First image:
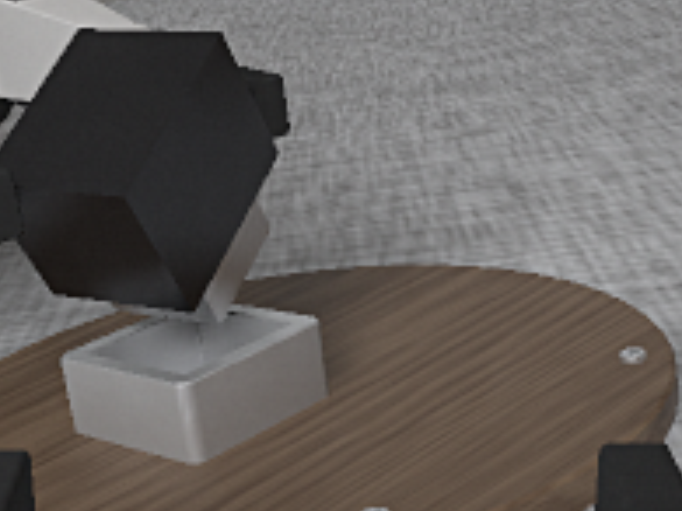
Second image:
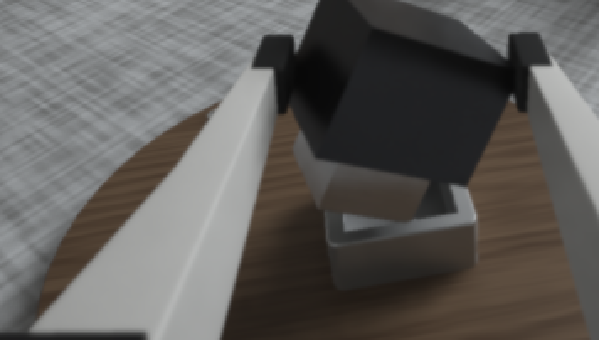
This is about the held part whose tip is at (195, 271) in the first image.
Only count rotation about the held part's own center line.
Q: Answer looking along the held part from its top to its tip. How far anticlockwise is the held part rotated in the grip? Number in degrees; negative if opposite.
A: +23.7

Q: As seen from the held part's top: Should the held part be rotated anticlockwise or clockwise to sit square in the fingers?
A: clockwise

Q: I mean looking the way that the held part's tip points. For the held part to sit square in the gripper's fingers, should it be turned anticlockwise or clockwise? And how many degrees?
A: clockwise, 23.7°
